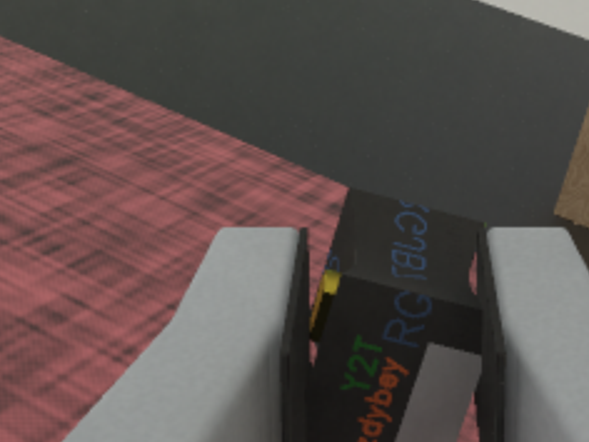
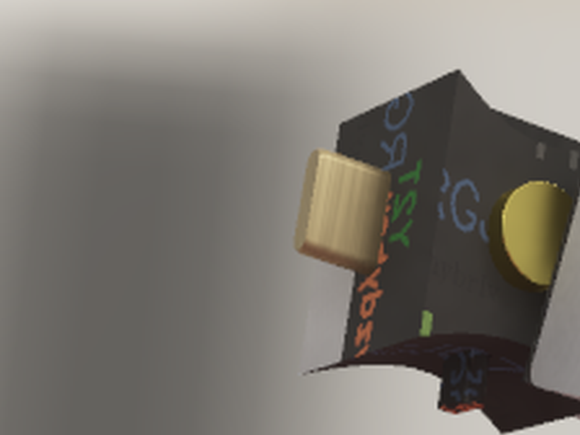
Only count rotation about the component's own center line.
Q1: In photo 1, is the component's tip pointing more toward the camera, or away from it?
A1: Away
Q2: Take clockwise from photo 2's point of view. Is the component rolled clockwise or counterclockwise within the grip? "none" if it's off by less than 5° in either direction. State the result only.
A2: Counterclockwise
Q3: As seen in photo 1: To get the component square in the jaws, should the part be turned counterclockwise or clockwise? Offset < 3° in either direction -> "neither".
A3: Counterclockwise
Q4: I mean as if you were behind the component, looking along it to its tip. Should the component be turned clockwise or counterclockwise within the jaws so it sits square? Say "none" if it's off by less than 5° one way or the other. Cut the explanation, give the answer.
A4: Counterclockwise
